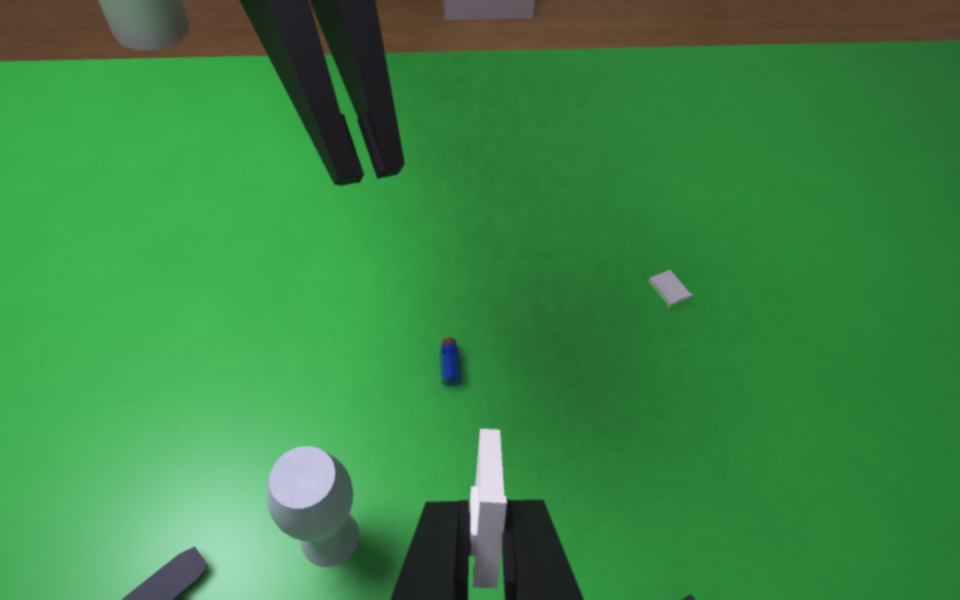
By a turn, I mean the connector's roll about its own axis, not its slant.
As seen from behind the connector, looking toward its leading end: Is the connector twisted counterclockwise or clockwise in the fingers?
clockwise

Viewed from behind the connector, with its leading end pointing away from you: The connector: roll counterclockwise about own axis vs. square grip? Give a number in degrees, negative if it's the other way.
-5.2

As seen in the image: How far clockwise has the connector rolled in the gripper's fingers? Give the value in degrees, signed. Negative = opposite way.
5.2

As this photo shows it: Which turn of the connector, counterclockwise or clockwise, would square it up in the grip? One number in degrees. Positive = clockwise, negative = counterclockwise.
-5.2
